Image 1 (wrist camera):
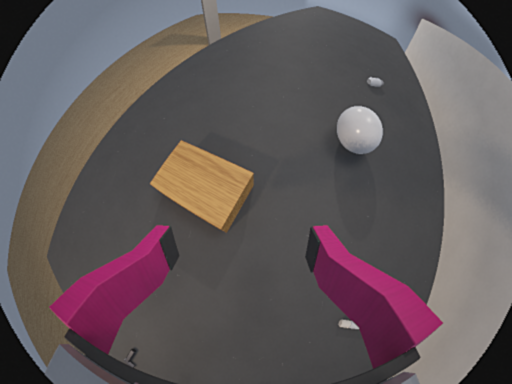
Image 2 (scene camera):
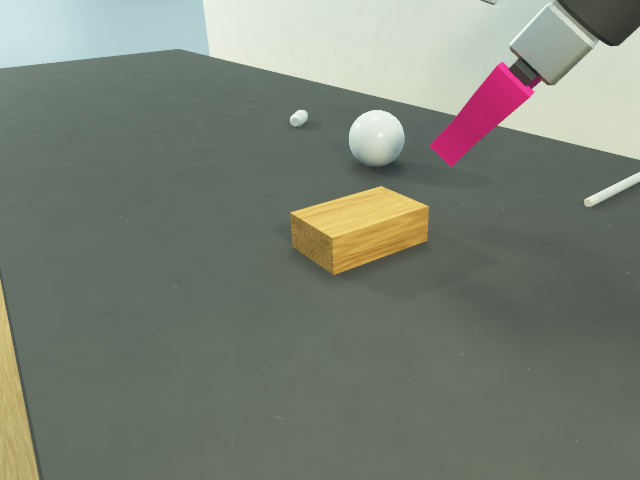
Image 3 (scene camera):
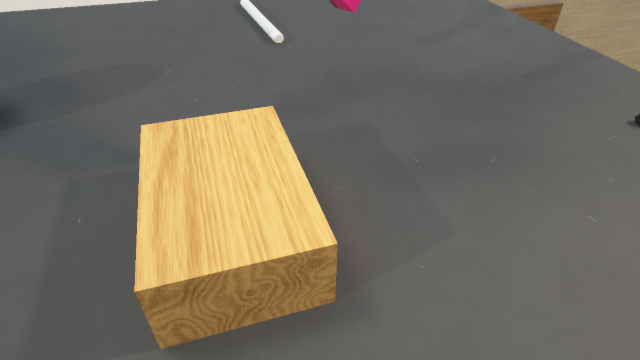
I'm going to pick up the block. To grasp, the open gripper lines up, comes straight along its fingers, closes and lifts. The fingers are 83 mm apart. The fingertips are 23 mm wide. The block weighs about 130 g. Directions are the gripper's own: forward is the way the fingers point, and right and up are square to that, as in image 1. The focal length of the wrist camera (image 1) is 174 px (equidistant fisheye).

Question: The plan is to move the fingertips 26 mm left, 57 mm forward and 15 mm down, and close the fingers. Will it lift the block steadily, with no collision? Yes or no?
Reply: No

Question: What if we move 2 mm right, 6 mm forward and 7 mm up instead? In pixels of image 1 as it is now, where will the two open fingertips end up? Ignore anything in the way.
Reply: [179, 228] and [309, 227]

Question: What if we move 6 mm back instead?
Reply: [172, 247] and [310, 248]
